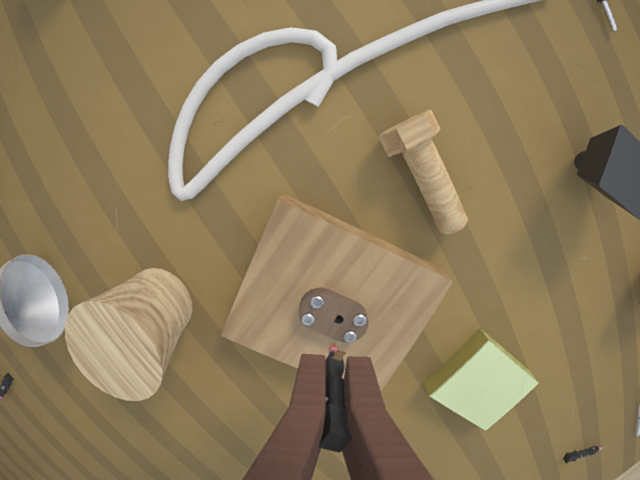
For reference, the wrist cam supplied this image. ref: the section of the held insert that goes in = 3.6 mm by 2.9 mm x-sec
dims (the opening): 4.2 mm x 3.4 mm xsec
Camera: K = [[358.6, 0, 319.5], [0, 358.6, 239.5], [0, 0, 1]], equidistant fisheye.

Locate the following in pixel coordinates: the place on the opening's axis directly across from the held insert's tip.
(340, 348)
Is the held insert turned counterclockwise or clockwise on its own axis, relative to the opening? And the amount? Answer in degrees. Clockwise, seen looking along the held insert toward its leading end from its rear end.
Can't tell exactly from this view: probably between 16 deg clockwise and 15 deg counterclockwise. A closer look or another angle would help.
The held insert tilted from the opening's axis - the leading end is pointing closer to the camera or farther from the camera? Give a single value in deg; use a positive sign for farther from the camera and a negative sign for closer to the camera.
-6
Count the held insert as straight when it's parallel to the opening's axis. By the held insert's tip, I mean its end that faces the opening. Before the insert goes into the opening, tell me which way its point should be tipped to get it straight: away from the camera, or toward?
Away
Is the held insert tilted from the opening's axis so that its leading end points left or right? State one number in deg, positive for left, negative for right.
0
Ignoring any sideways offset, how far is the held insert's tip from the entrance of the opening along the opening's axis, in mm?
22.6 mm
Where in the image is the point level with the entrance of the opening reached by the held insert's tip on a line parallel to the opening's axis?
(332, 317)
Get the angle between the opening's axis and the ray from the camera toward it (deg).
29
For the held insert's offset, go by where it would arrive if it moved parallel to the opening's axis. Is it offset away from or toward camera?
Toward
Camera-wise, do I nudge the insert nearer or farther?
farther
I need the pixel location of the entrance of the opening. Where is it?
(338, 319)
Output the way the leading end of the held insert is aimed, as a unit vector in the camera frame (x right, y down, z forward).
[0.01, -0.37, 0.93]
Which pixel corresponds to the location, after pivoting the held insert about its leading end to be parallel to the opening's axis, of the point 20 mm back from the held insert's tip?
(333, 379)
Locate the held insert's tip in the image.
(332, 346)
